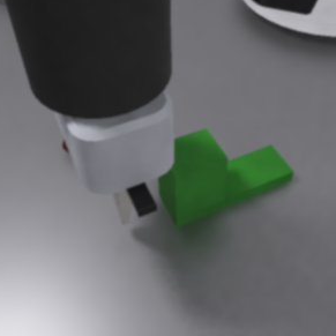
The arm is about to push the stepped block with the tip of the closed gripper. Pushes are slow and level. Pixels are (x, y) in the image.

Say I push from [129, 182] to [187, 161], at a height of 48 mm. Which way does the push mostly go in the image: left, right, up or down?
right

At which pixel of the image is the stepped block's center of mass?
[205, 177]

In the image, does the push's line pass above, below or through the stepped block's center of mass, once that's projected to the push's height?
Through it

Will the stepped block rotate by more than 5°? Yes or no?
No
